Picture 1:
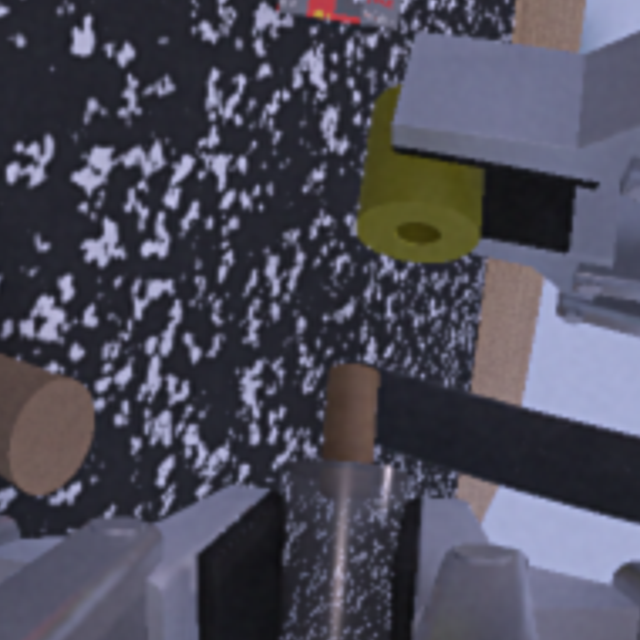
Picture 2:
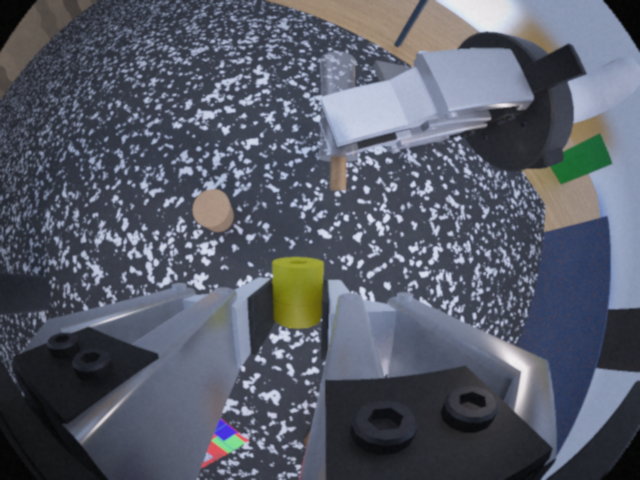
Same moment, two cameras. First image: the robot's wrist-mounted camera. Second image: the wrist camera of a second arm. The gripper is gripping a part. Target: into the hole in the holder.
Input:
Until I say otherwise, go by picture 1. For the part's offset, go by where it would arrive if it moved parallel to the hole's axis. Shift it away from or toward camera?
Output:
Away

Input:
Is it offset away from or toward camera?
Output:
Toward

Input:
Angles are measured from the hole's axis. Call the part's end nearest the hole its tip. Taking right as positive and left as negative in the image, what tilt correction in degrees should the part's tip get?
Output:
2°

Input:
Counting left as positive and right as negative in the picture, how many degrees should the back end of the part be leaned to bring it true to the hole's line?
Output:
2°
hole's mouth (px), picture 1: [417, 234]
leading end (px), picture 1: [353, 371]
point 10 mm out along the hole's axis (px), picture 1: [412, 290]
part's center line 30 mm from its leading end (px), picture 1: [336, 607]
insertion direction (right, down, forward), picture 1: [0.09, -0.93, 0.36]
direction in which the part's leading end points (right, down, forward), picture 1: [0.05, -0.94, 0.34]
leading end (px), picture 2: [338, 190]
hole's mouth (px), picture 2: [298, 262]
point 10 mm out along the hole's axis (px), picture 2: [298, 236]
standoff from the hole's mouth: 29.1 mm
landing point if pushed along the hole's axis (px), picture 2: [335, 260]
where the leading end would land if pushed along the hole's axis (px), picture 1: [378, 180]

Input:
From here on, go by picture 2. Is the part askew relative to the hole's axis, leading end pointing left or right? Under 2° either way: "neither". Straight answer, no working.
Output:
neither

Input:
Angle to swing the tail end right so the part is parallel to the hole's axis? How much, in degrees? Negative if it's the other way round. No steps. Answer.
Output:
1
